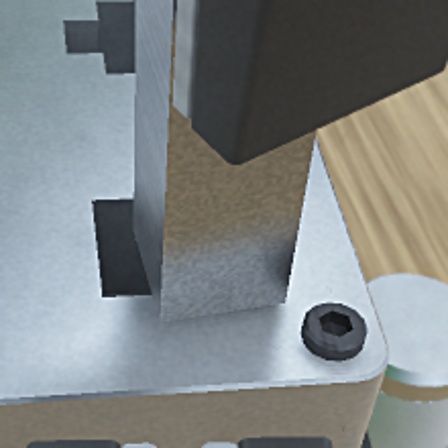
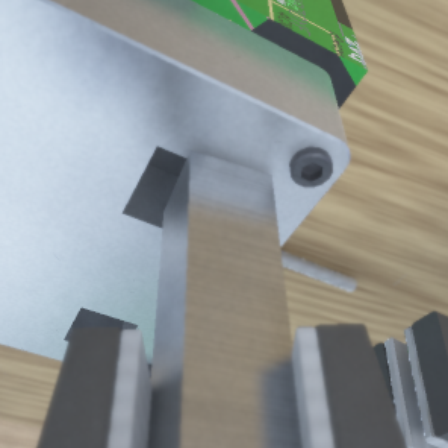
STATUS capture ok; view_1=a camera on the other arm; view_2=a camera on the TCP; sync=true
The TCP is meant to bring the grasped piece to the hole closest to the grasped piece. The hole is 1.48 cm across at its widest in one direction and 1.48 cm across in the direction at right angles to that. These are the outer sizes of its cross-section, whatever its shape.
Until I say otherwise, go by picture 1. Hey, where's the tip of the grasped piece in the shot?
[207, 265]

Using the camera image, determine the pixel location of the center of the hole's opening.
[165, 243]

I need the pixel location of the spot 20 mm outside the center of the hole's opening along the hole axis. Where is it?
[176, 88]

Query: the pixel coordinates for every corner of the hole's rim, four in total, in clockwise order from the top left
[91, 200], [223, 194], [245, 289], [102, 297]

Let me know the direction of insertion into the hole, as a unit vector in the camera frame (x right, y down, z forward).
[-0.06, 0.68, 0.73]

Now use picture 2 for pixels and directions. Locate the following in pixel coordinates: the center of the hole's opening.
[181, 198]

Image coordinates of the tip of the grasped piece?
[216, 193]

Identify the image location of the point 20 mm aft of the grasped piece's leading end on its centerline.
[217, 294]

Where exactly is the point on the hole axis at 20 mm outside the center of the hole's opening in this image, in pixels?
[173, 294]

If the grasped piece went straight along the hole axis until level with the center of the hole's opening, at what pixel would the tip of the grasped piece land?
[216, 191]

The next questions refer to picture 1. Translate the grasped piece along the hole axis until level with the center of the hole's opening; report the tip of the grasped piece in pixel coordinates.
[207, 269]

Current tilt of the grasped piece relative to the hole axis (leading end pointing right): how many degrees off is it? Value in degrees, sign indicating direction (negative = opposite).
+1

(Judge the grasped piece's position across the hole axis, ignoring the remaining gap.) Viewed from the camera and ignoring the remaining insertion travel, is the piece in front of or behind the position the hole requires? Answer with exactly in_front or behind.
in_front

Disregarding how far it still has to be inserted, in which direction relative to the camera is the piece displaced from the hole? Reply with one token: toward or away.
toward

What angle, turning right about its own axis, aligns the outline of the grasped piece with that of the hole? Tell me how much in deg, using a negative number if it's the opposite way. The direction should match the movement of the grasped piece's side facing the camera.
-6

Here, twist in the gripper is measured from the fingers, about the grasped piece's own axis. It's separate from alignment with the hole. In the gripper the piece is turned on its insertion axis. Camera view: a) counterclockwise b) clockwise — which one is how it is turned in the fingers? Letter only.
b

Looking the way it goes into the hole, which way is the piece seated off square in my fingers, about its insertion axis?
Clockwise

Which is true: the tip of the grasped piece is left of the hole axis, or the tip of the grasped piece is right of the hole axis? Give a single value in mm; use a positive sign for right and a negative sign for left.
+4.6

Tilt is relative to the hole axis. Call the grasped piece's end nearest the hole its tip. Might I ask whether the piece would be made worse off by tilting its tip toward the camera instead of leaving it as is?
No

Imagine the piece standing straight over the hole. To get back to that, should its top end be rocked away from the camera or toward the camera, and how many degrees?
Away from the camera, 2 degrees.

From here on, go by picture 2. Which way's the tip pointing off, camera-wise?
Toward the camera.

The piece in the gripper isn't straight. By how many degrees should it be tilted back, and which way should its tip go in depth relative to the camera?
2°, tip away from the camera

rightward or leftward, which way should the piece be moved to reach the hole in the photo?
leftward

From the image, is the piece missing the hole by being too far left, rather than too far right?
No
